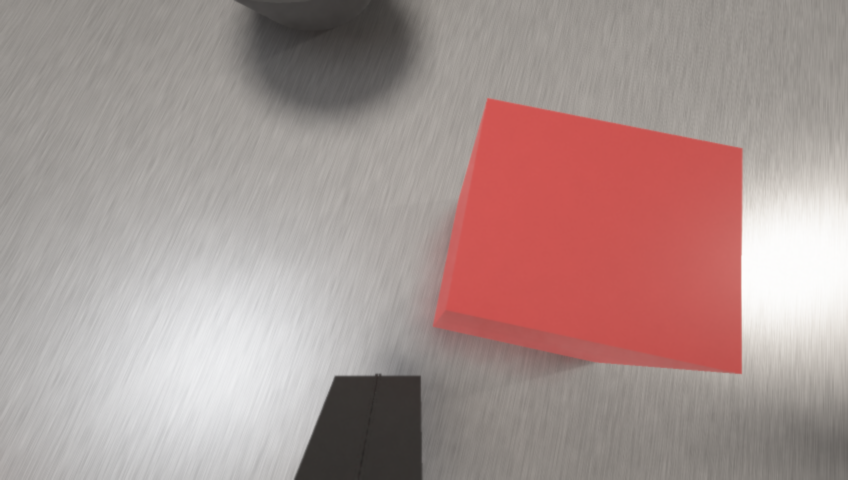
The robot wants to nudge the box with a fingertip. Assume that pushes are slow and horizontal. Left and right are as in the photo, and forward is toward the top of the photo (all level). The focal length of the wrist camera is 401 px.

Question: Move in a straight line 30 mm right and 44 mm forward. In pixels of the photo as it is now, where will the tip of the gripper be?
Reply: (481, 257)

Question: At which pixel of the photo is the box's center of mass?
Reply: (553, 257)

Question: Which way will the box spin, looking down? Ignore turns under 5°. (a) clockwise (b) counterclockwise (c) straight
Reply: a

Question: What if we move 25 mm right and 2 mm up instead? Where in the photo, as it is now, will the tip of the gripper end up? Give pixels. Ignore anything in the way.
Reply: (472, 414)

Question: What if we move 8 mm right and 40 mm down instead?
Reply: (411, 396)
